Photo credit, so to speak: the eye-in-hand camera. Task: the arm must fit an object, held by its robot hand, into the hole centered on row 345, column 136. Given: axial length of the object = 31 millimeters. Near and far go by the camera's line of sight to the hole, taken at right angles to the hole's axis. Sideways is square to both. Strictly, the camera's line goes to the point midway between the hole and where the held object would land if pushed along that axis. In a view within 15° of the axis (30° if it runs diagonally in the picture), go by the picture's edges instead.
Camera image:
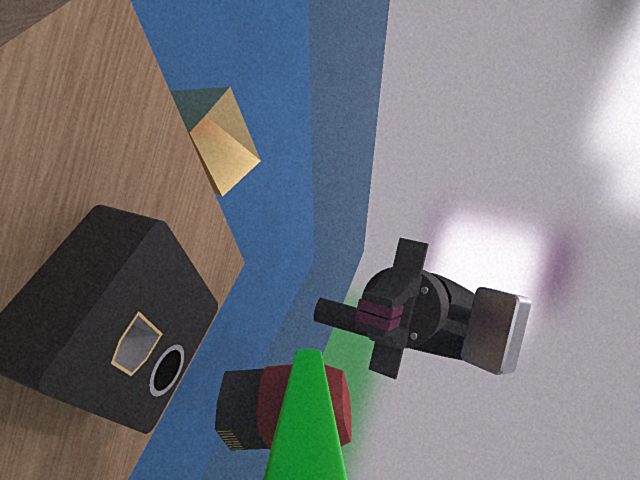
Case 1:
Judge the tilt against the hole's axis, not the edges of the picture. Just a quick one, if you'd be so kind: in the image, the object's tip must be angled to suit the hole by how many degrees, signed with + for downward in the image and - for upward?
-21°

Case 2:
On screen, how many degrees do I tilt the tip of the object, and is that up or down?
21°, up

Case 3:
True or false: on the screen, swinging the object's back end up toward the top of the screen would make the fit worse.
True

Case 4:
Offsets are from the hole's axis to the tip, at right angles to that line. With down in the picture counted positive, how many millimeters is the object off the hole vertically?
7.8 mm

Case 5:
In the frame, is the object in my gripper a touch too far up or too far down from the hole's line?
down

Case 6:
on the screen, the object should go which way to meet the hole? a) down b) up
b

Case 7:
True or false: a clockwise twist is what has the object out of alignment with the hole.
True

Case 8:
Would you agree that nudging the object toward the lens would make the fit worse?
Yes

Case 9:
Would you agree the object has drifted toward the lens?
Yes
